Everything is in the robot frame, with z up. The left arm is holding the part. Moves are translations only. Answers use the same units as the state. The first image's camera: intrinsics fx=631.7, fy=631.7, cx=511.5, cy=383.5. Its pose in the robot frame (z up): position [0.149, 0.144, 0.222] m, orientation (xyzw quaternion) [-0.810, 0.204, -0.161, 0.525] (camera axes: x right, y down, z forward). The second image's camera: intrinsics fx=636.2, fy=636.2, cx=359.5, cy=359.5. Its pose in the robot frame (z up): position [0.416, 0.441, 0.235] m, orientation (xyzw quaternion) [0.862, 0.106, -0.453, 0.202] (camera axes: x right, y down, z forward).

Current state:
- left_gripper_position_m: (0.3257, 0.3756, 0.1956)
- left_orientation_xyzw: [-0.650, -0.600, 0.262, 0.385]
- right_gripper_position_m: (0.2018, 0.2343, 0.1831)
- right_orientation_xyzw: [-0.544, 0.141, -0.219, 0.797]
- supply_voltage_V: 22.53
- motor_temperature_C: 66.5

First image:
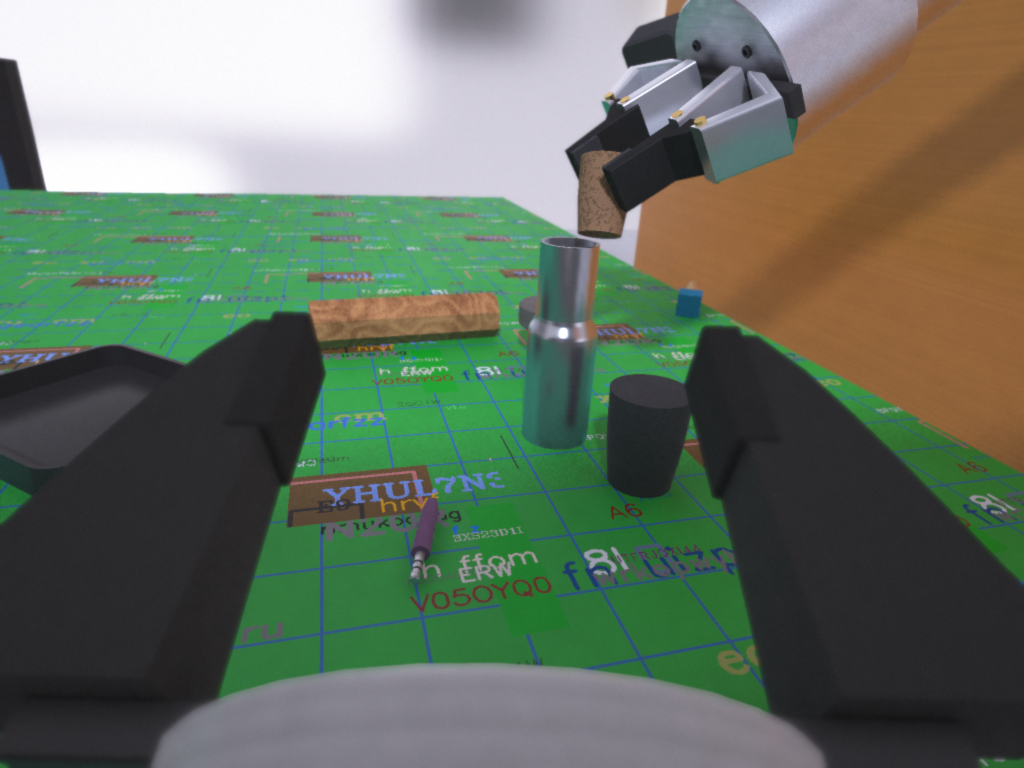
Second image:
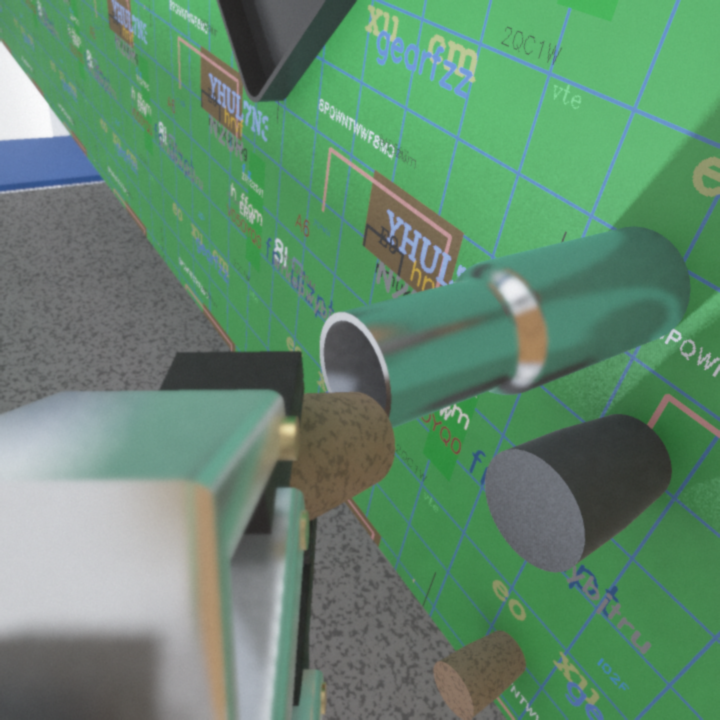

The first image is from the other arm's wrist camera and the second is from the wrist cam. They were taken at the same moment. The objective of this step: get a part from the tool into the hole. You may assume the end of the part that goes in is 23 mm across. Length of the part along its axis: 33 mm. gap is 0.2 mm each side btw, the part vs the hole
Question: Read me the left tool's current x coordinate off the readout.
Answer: 0.3257 m
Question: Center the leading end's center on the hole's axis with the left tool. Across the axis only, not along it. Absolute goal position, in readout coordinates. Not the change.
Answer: (0.3173, 0.3854, 0.1956)
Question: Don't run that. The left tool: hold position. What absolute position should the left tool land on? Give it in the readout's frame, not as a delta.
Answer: (0.3257, 0.3756, 0.1956)
